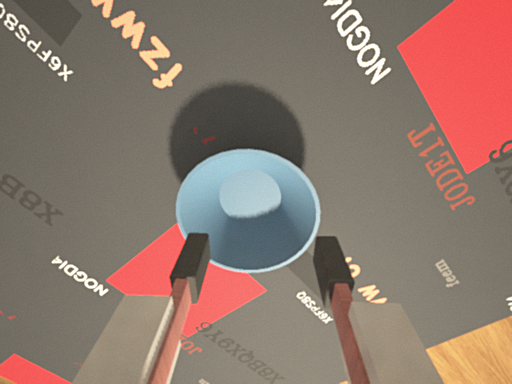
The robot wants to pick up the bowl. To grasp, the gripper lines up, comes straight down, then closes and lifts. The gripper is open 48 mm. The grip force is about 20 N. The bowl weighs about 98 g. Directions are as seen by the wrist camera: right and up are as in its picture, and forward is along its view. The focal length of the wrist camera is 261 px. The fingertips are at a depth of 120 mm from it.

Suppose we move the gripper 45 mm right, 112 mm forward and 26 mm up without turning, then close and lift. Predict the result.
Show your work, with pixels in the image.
Open fingertips: [282, 190] and [336, 192]
Their height above the table: 26 mm
Way in: clear.
The fingers overlap it by 17 mm from their tips.
Width at the pads: 20 mm
Once gripped, the pads press on it about 20° from head-on.
Weight: about 98 g
Center of mass: [249, 204], 56 mm horizontally from the middle of where it's gripped
That's more twist than the pads can resist.
Answer: It swings in the fingers, since they grip too far from its center of mass.

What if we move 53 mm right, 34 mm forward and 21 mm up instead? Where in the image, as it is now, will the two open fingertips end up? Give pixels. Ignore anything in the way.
[308, 199] and [390, 201]

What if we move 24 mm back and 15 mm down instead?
[198, 301] and [328, 305]
